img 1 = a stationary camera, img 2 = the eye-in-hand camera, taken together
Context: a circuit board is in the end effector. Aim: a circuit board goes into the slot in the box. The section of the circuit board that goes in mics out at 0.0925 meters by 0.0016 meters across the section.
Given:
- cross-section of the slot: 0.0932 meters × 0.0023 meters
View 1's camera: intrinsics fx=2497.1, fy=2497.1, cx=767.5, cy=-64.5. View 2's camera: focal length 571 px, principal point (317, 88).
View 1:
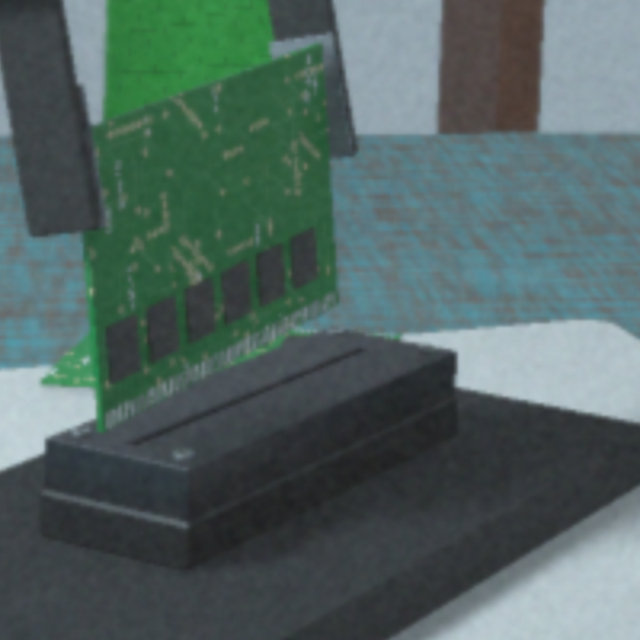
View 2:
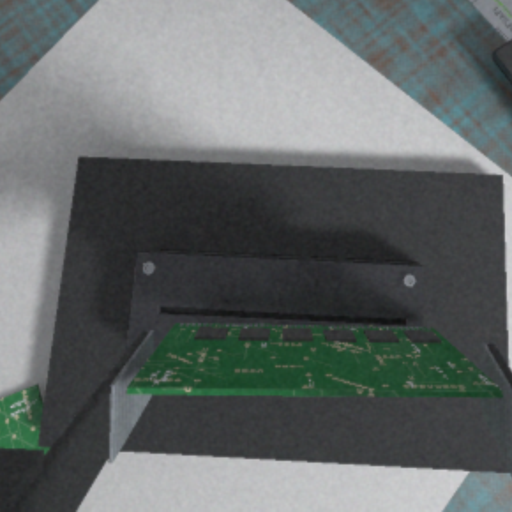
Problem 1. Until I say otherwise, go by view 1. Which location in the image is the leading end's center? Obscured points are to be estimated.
(227, 363)

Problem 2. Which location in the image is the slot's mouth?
(256, 392)

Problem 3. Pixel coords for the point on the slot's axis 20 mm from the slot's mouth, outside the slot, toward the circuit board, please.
(259, 310)

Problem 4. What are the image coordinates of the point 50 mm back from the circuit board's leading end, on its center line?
(212, 156)

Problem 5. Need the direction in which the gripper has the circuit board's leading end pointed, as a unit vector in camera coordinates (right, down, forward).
[0.03, 0.99, 0.17]

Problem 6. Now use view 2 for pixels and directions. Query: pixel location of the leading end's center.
(305, 327)

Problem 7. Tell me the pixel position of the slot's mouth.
(282, 316)

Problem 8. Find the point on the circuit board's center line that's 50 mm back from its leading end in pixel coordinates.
(314, 370)

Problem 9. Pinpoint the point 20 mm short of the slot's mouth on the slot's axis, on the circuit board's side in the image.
(277, 325)

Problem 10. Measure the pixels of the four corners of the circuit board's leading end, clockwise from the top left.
(182, 322), (426, 326), (426, 331), (182, 327)

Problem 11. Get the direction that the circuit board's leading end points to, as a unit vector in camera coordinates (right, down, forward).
[-0.07, 0.17, 0.98]

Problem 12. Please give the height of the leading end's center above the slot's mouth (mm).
8.9 mm

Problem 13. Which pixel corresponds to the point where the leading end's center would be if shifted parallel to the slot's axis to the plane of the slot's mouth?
(306, 323)

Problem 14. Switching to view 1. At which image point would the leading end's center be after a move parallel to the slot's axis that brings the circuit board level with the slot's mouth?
(225, 400)

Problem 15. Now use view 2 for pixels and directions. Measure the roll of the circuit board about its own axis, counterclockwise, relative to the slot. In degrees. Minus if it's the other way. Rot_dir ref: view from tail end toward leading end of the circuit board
0.8

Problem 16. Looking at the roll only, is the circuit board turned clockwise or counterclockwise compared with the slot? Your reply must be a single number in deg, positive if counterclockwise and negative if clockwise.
0.8

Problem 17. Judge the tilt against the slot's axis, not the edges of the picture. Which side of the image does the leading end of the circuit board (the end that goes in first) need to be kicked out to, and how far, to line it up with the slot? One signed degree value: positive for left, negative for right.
-4.8°

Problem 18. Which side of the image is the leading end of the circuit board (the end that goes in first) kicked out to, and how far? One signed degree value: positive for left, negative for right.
4.8°

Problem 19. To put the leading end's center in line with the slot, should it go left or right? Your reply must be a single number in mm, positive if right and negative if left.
-9.3

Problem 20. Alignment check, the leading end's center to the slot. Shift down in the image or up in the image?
Up

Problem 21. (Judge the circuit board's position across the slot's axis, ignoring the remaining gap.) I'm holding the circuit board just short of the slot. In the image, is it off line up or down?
down

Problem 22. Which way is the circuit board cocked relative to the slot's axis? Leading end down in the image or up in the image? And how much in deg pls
Up, 3.4°

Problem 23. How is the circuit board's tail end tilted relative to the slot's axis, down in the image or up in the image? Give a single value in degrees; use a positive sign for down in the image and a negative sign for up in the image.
3.4

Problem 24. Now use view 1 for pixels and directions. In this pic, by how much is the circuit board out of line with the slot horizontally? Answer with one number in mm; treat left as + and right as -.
+7.0 mm

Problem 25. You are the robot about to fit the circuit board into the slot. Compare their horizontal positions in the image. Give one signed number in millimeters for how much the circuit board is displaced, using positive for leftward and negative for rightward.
+7.0 mm
